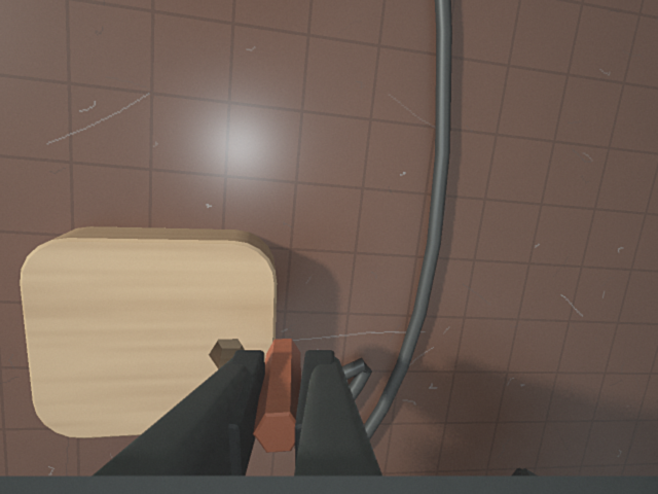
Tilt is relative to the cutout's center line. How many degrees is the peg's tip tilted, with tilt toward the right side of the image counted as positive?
5°
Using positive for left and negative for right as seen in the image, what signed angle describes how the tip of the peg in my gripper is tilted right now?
-5°
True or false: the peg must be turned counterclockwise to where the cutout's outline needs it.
False
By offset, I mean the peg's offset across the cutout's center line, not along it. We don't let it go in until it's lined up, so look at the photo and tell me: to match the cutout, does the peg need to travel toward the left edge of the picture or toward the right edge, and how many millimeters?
Toward the left edge, 15.6 mm
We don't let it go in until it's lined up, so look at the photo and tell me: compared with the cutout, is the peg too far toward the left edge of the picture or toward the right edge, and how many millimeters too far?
Toward the right edge, 15.6 mm
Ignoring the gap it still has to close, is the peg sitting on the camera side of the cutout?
Yes
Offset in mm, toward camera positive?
3.3 mm
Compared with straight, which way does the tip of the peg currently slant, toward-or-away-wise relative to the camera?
Away from the camera
